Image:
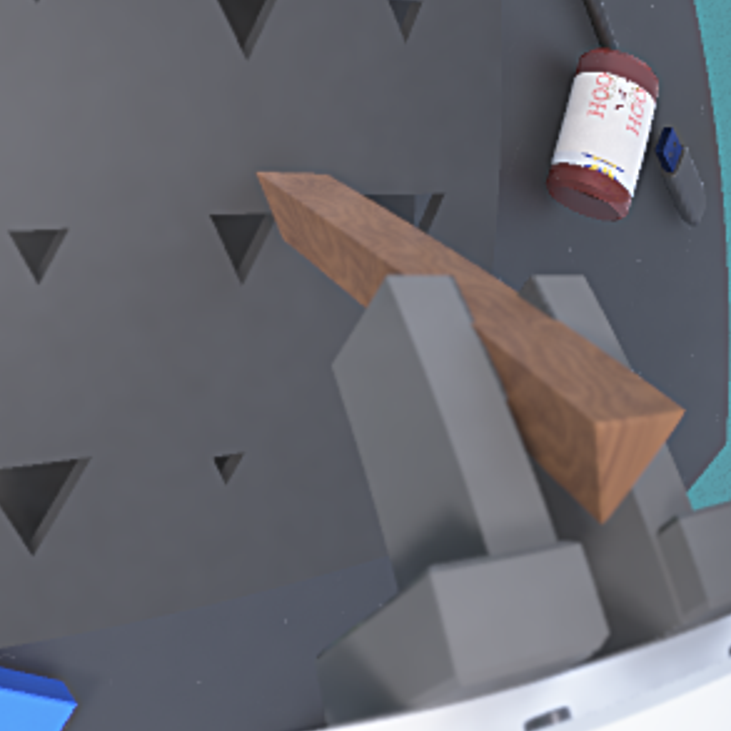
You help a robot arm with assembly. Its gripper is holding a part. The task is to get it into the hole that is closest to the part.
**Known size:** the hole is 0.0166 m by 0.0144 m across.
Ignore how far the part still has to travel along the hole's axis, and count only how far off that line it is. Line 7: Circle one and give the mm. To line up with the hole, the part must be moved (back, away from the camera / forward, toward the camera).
Forward, toward the camera, 6.7 mm
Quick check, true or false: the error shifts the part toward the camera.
False
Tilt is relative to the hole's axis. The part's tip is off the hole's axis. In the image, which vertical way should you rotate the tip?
Down
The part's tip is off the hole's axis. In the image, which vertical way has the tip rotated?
Up
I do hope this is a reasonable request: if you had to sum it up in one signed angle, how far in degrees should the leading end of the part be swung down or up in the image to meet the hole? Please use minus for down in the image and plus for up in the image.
-12°
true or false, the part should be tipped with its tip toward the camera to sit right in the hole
true
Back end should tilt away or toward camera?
away
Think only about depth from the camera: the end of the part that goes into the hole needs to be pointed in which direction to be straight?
Toward the camera
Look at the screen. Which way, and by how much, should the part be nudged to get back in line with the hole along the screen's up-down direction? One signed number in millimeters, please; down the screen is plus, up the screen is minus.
+10.2 mm
